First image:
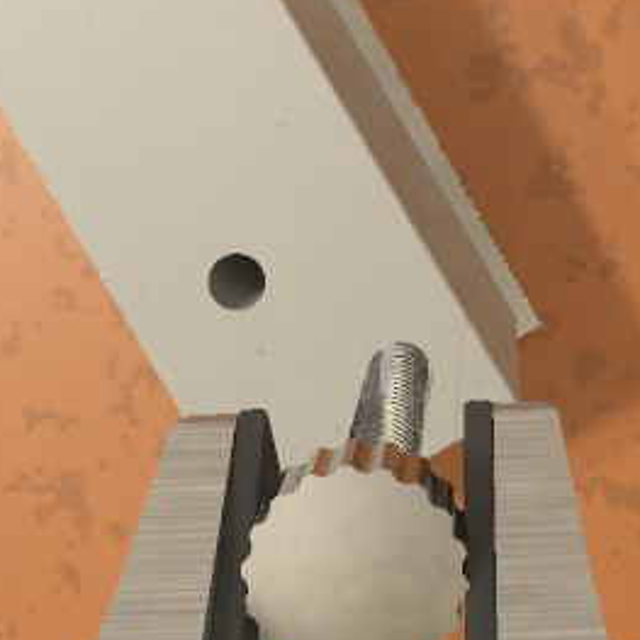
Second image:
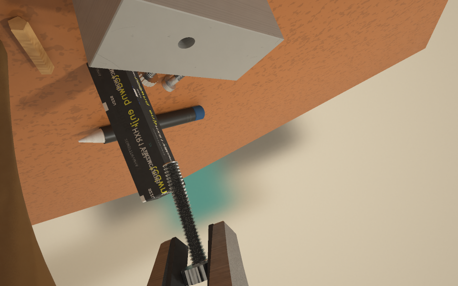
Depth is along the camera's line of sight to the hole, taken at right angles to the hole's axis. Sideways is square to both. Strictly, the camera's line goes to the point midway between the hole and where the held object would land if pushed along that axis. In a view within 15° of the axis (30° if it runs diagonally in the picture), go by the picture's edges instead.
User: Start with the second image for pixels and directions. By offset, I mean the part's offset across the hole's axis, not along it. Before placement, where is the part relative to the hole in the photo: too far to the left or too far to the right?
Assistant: It's too far to the left.
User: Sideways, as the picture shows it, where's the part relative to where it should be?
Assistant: Too far left
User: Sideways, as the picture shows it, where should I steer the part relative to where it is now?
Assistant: Further right
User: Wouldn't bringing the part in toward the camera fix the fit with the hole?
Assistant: Yes
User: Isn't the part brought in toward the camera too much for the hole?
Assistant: No
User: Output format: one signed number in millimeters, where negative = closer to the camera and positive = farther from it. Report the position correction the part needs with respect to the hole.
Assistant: -10
